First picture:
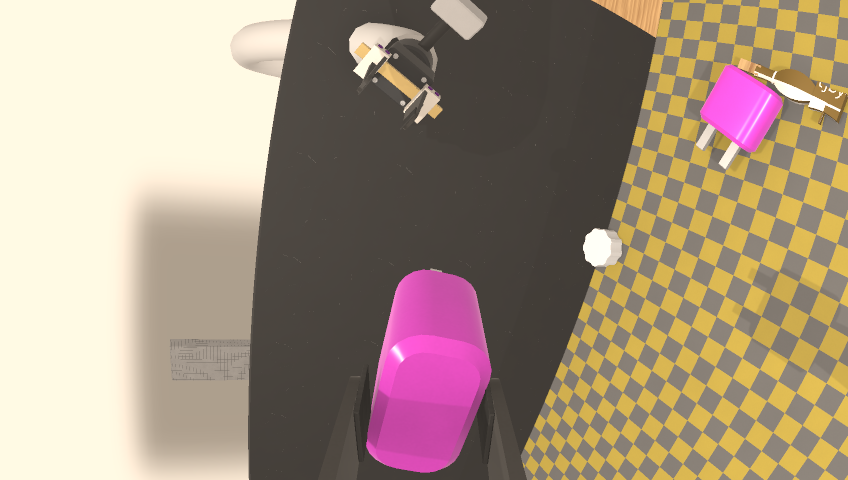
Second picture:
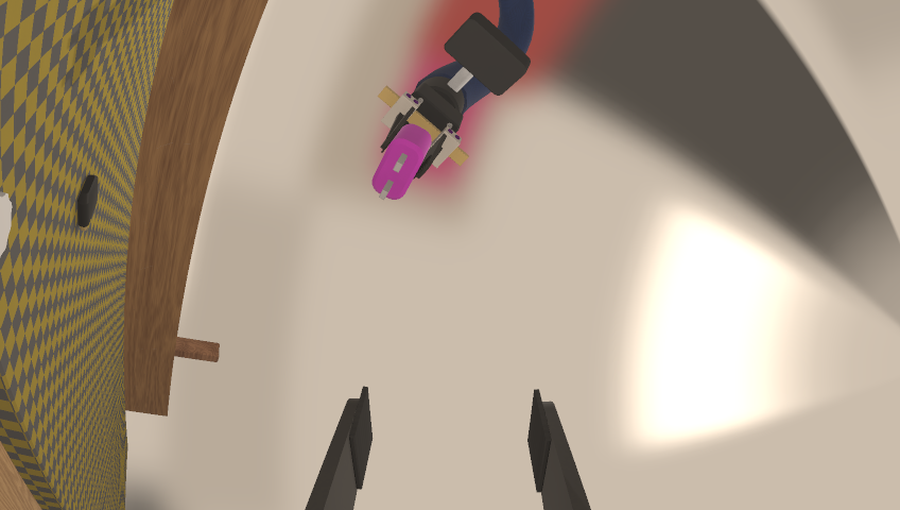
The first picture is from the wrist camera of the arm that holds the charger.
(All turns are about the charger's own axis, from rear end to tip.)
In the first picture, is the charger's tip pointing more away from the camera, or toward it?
Away
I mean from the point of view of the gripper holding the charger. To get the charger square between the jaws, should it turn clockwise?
No
